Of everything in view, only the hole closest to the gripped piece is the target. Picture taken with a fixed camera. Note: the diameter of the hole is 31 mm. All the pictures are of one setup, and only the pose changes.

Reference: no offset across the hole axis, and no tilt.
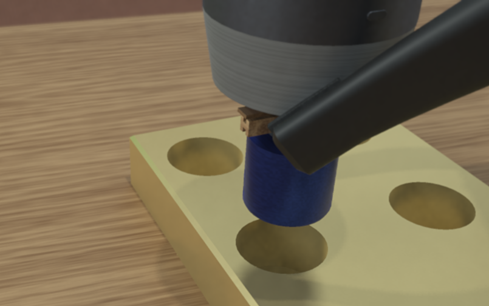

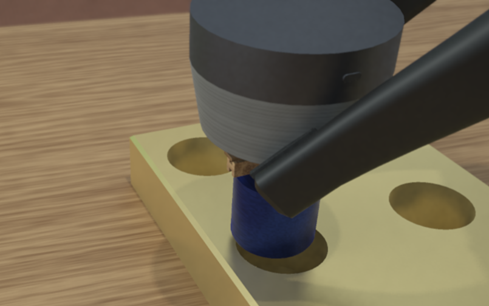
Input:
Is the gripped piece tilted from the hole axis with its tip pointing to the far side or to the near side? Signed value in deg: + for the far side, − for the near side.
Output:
2.5

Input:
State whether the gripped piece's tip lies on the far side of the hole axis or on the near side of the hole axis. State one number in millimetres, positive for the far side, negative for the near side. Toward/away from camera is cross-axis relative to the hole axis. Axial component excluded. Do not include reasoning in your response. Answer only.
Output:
3.3

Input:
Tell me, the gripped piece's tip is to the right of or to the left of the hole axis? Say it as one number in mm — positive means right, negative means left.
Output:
-3.5

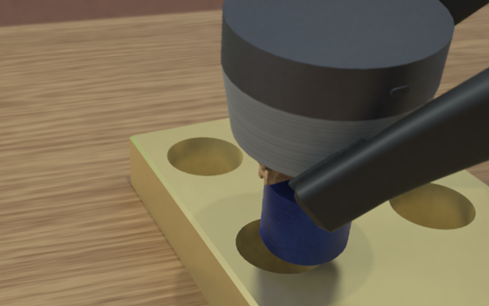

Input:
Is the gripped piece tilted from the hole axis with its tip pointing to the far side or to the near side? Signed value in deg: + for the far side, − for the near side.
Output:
6.5

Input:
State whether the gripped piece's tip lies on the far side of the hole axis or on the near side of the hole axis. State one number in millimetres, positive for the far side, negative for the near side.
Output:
-2.7

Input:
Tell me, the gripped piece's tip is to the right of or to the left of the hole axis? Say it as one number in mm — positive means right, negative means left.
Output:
6.7

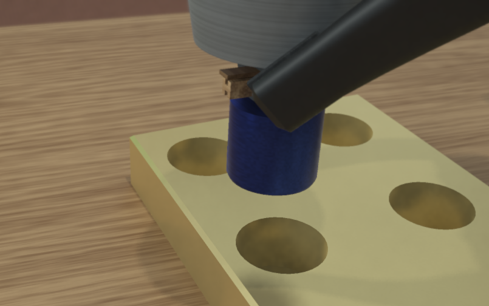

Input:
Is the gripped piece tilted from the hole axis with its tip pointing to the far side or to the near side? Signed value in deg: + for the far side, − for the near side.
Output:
-3.8

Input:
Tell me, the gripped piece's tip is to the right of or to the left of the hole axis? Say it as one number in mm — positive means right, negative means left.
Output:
-5.7
